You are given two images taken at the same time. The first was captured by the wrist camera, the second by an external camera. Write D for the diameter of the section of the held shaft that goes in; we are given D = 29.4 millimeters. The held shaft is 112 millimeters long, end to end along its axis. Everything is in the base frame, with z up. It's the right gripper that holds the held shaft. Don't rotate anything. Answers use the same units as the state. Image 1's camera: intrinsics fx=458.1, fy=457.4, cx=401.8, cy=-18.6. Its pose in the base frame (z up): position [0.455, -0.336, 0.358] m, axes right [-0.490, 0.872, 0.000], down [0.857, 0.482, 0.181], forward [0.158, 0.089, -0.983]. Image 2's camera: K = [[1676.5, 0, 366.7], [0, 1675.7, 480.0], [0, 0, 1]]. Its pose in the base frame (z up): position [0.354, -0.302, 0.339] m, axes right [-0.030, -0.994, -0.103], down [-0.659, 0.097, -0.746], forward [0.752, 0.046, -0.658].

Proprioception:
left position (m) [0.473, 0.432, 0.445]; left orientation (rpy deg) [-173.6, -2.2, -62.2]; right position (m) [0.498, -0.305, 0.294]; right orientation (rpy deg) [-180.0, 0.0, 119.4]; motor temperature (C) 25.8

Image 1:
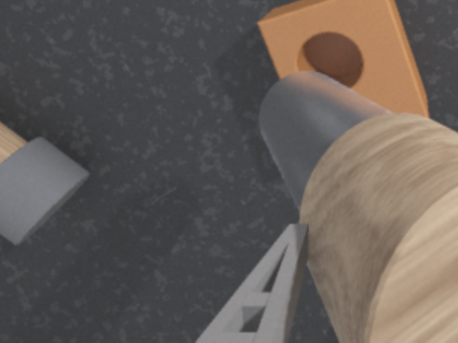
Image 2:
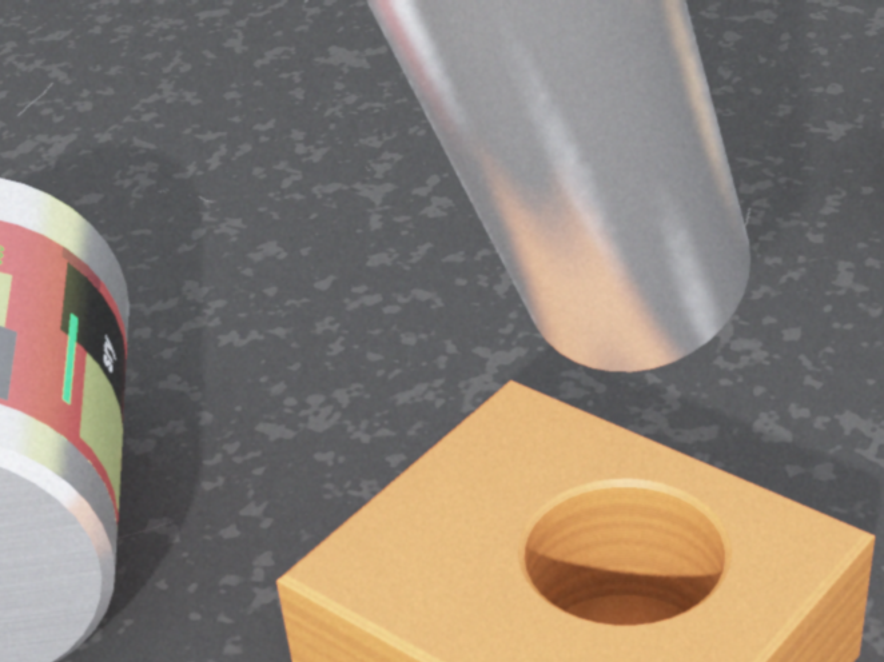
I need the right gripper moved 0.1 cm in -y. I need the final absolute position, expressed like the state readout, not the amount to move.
[0.498, -0.306, 0.294]
